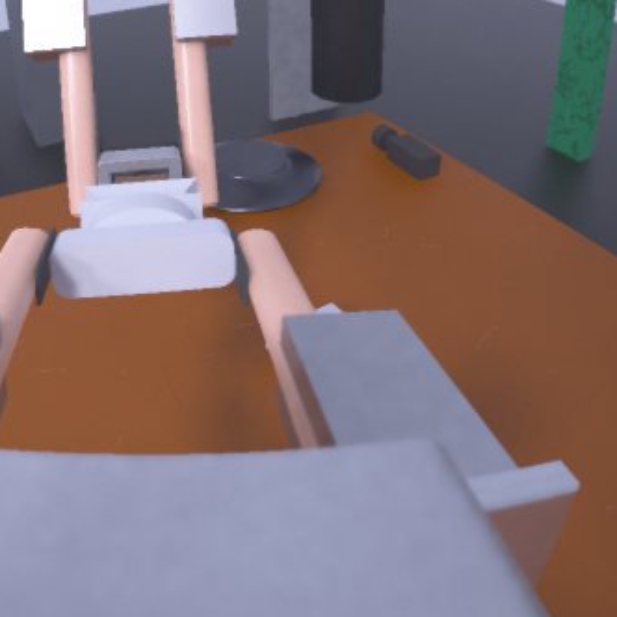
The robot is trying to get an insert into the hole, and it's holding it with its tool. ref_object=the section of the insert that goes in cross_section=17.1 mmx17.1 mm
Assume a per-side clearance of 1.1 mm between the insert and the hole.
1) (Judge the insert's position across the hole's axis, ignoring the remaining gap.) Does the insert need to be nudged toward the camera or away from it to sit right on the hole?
Away from it

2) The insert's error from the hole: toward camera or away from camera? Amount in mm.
Toward camera, 1.1 mm.
